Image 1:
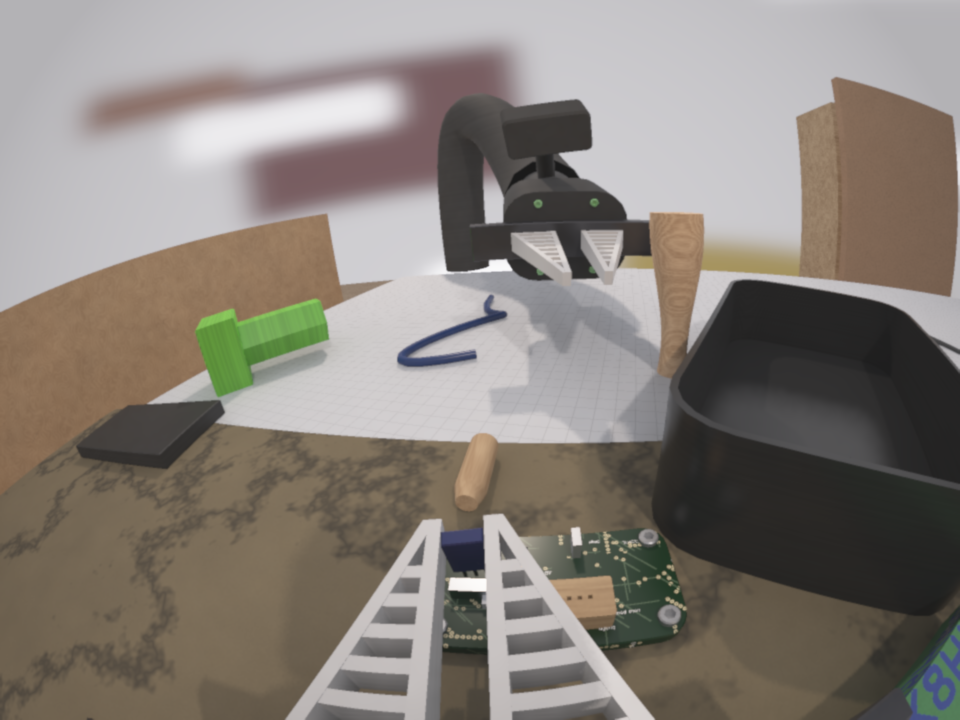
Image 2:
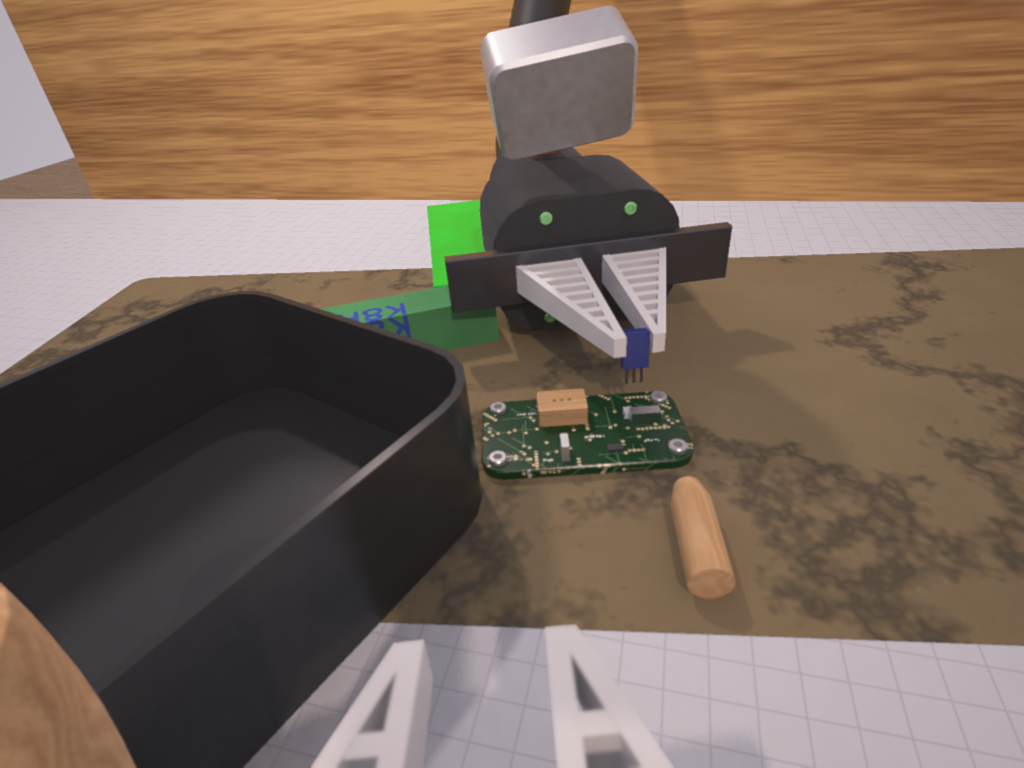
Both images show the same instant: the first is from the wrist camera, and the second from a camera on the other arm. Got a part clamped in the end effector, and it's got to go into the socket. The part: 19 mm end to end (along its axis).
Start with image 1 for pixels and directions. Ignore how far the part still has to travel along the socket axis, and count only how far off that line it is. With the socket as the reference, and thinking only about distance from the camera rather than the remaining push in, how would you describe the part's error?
Further from the camera than the target
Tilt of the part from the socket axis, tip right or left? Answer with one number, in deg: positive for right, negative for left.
+2
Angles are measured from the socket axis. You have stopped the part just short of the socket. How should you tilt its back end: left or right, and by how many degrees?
Right, 2°
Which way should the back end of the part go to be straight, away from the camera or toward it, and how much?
Away from the camera, 10 degrees.
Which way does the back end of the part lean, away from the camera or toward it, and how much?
Toward the camera, 10 degrees.
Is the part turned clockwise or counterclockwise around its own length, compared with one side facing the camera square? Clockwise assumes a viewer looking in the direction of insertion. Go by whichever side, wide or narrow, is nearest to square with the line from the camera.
Clockwise
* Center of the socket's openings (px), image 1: [579, 597]
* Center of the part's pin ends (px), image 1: [476, 575]
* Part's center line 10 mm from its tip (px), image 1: [469, 556]
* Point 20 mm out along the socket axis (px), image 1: [585, 547]
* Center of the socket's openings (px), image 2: [561, 399]
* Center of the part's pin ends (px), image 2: [633, 382]
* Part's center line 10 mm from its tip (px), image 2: [634, 355]
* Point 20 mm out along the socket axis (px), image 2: [560, 350]
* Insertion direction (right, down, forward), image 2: [0.07, 0.82, 0.56]
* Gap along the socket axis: 7.1 mm
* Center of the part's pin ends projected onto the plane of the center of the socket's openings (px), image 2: [632, 399]
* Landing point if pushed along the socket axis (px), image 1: [480, 590]
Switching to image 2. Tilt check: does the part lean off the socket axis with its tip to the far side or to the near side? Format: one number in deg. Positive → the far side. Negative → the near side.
-11
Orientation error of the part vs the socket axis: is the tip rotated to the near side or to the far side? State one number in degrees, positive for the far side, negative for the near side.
-11
